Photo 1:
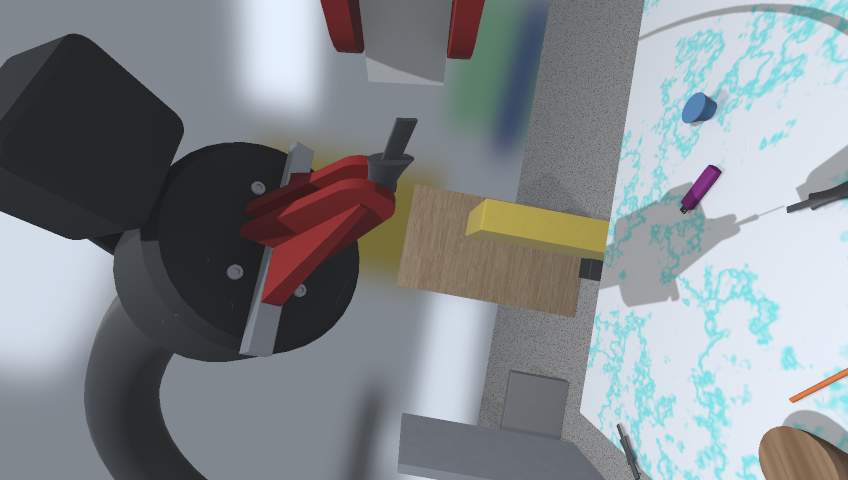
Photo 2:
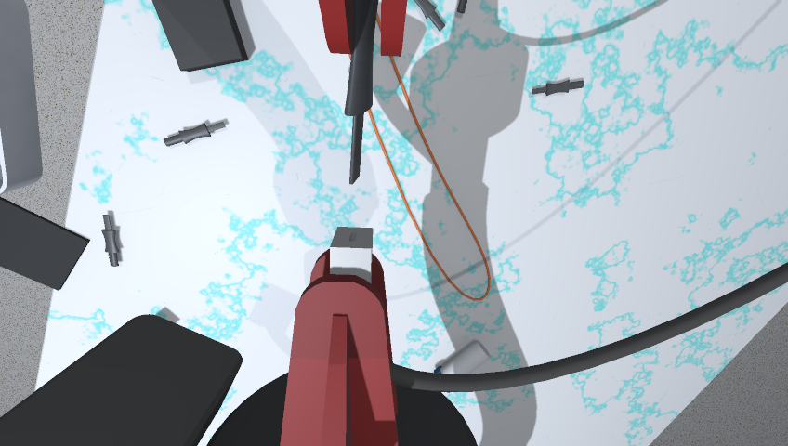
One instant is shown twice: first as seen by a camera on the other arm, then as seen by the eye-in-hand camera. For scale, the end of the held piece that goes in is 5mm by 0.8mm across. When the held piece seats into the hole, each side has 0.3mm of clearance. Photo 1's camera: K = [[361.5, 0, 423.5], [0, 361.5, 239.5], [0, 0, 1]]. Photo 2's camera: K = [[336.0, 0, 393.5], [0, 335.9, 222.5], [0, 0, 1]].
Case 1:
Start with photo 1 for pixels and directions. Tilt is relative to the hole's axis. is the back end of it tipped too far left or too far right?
left
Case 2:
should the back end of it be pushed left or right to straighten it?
right
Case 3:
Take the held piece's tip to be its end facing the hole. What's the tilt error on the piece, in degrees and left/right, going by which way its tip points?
15° right
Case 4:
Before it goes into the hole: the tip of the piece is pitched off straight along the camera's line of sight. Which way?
Toward the lens
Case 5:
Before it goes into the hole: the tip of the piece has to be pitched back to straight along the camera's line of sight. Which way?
Away from the lens
